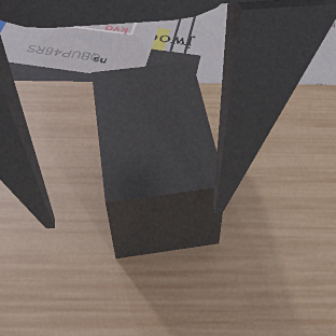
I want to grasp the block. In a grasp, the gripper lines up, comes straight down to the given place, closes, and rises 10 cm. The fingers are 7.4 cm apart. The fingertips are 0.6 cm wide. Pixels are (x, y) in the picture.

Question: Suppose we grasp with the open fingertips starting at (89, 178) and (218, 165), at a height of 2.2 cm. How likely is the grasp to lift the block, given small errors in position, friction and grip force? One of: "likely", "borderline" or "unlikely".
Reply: likely
